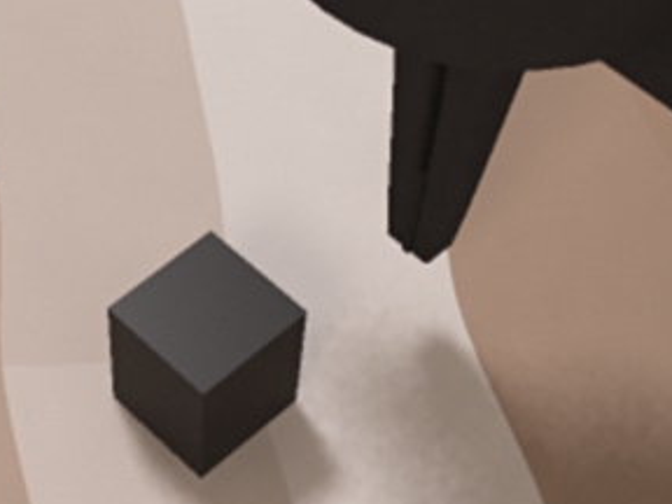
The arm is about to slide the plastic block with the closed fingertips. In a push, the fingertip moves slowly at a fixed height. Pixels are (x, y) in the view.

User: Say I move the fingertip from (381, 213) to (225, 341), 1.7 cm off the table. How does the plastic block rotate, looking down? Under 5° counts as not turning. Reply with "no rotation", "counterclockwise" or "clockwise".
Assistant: no rotation
